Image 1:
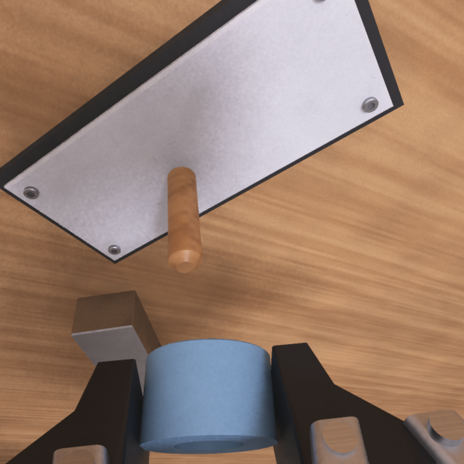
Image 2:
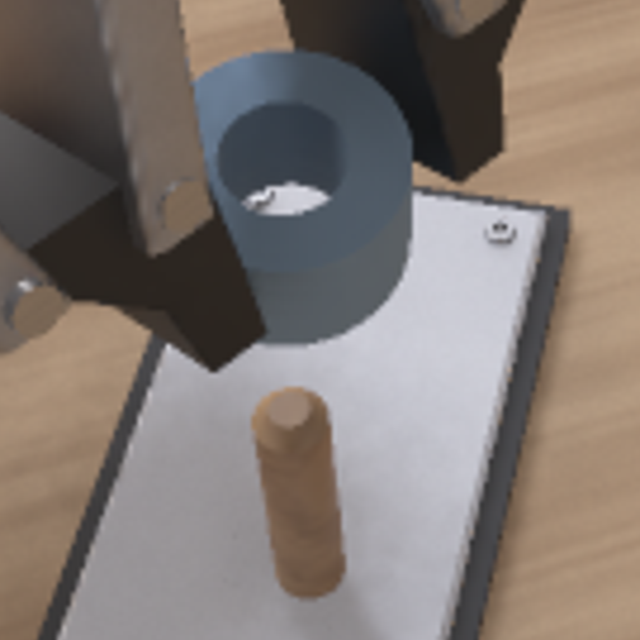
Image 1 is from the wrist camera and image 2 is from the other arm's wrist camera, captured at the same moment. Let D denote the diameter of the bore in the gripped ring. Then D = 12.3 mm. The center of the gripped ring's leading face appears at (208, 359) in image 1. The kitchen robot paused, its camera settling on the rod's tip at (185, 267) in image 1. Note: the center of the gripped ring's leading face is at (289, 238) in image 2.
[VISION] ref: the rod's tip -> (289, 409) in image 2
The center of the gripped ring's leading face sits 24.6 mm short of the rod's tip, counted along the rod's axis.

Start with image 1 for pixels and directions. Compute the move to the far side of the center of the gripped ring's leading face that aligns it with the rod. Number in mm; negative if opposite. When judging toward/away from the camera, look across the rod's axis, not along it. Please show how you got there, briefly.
Image 1: leading end at (208, 359), rod at (185, 267)
Image 2: leading end at (289, 238), rod at (289, 409)
Let g be the gap along the axis, d the offset away from image 1's camera, and s the offset to the right in image 1
s ≈ 3.7 mm
In image 1 it looks 18.3 mm out along the axis: 0.79 g + 0.62 d - 0.01 s = 18.3
In image 2 it looks 16.6 mm out along the axis: 0.56 g - 0.68 d + 0.47 s = 16.6
Solving: g = 24.5 mm, d = -1.7 mm
Answer: 1.7
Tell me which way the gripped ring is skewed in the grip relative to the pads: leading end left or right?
right
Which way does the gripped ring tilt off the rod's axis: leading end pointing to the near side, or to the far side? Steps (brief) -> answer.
If it were straight, the gripped ring would be seen about 65° from end-on
It's seen about 73° from end-on
Its tail end leans 73 - 65 = 8° to the far side, so its leading end points to the near side
Answer: near side
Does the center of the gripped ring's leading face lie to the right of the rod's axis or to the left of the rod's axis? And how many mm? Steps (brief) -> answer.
Leading end at (208, 359), rod at (185, 267)
Gap along the axis ≈ 24.6 mm
Pushed straight on, it lands at (201, 262)
Its miss has a component of 15.6 px right
Scale that way ≈ 4.2 px/mm
Offset = 15.6 / 4.2 = 3.7 mm
Answer: right, 3.7 mm
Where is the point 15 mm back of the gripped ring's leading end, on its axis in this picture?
(208, 444)
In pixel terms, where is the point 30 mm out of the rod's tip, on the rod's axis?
(191, 391)
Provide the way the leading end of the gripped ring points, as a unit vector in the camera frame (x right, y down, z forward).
[-0.03, -0.82, 0.56]
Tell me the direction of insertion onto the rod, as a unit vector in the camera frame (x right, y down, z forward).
[-0.11, -0.73, 0.67]
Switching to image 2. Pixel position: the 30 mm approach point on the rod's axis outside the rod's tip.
(266, 233)
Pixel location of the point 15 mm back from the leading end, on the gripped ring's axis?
(283, 158)
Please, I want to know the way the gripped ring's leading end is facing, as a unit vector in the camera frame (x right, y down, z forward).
[-0.08, 0.52, 0.85]
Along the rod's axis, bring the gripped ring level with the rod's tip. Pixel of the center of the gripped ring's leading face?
(306, 380)
